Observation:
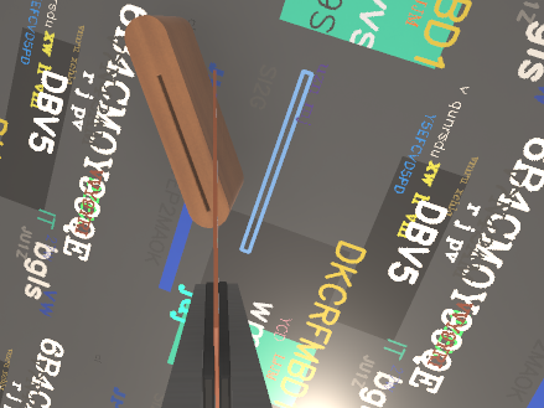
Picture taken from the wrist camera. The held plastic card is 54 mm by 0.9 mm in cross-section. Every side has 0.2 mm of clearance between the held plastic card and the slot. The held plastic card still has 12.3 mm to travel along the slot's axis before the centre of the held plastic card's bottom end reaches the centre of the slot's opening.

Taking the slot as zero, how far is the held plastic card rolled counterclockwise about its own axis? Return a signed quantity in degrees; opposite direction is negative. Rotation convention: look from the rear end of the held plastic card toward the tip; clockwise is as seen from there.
-22
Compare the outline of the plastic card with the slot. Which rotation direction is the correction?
Counterclockwise
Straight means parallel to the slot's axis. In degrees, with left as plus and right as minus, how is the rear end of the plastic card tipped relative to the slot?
-10°
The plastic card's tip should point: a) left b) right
b
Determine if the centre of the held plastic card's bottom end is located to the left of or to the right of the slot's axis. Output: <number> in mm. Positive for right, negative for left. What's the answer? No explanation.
+14.3
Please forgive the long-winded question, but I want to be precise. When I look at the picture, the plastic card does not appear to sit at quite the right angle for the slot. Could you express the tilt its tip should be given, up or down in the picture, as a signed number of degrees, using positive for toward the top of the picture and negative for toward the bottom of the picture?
-27°
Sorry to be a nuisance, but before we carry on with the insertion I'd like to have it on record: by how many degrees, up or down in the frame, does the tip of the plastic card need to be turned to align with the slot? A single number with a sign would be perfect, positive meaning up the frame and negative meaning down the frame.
-27°
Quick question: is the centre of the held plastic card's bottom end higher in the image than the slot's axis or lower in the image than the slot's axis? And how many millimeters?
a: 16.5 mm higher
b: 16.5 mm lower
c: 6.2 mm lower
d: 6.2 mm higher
d
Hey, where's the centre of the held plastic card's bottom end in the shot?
(215, 137)
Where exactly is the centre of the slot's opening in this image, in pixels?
(184, 144)
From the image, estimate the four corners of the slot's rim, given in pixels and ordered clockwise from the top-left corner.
(158, 78), (161, 77), (209, 208), (206, 209)
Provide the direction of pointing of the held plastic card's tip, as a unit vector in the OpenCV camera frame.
[-0.02, -0.65, 0.76]
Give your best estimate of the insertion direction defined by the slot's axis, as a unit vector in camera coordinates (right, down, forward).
[0.17, -0.23, 0.96]
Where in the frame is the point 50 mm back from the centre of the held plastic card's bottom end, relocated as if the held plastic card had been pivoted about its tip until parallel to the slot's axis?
(177, 180)
